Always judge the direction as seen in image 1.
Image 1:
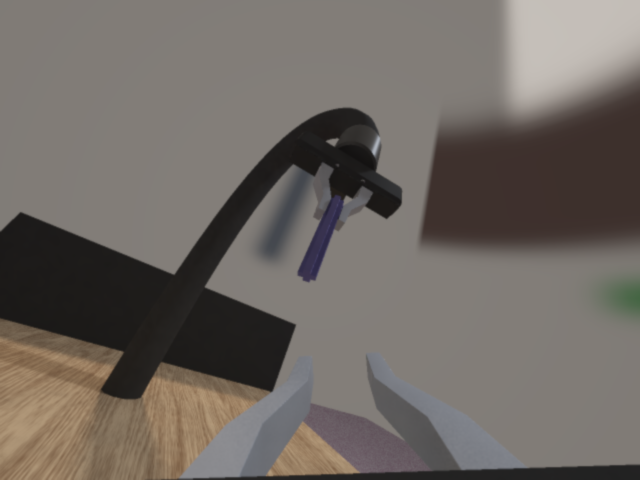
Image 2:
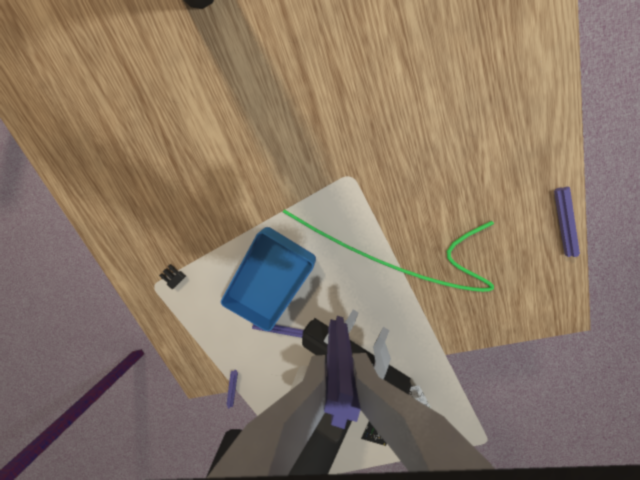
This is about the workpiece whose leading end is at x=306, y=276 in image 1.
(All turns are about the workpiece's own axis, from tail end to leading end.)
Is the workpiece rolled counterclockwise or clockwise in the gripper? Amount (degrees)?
19 deg counterclockwise
